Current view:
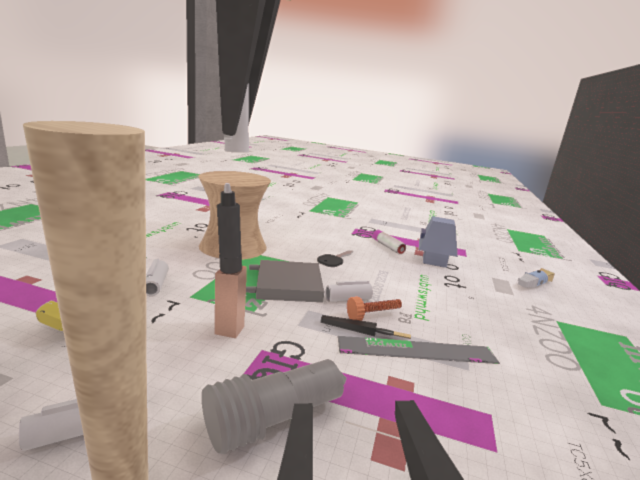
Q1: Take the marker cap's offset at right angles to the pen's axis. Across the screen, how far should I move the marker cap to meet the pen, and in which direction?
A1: 6.4 mm to the left
